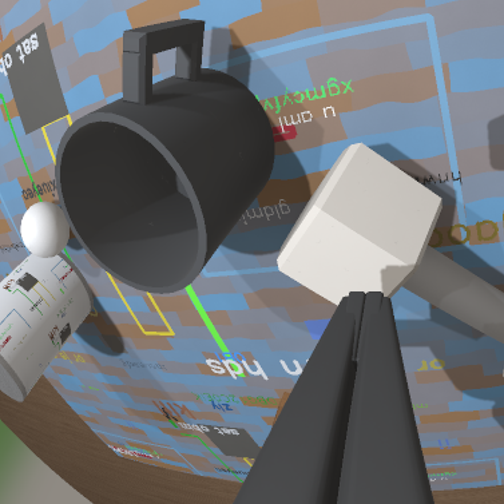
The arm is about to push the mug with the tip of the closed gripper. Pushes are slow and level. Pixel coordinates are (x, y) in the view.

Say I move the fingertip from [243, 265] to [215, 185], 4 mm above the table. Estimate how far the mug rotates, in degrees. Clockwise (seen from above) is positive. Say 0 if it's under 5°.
0
